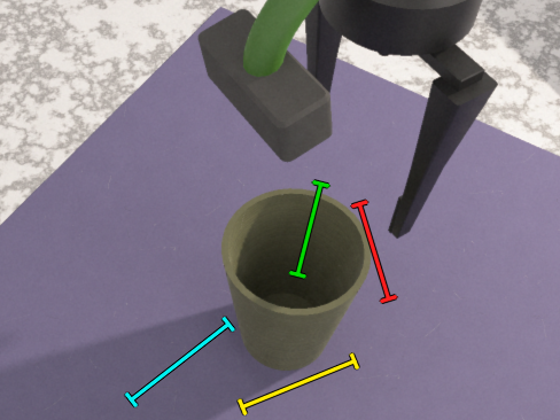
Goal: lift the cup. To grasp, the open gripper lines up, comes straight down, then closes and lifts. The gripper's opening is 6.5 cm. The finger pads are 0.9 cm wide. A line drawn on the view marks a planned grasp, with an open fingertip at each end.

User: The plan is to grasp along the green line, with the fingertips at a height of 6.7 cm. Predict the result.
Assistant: It's held firmly, and lifts cleanly.
